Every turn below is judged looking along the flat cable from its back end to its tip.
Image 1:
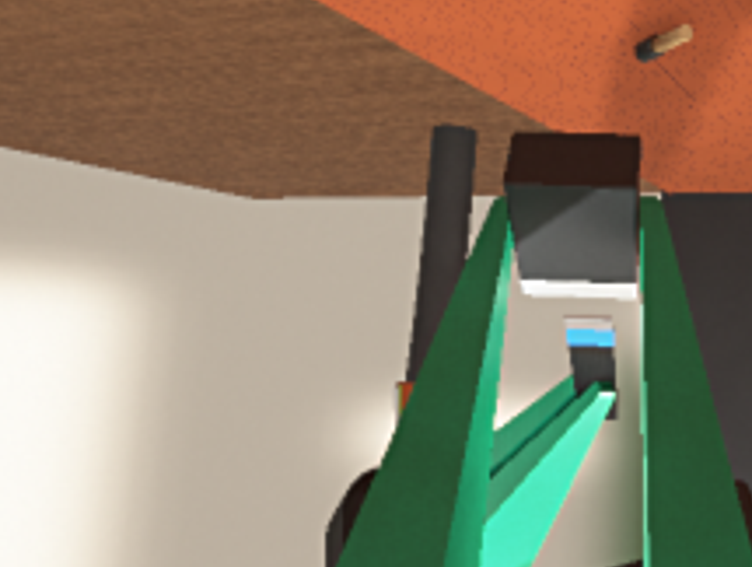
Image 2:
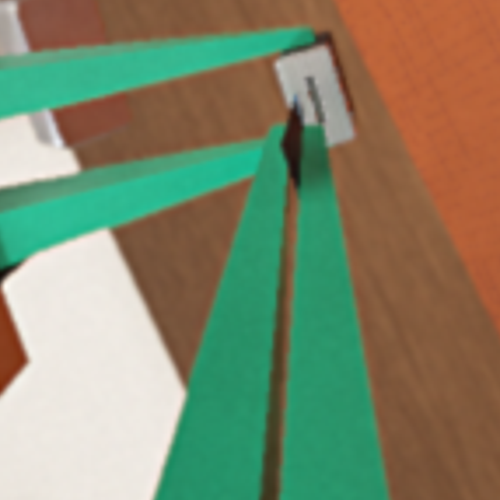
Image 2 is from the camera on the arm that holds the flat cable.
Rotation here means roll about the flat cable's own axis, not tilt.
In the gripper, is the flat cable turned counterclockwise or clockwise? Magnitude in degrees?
counterclockwise, 16°

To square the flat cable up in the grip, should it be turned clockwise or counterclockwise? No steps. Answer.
clockwise

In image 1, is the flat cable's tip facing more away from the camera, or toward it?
toward
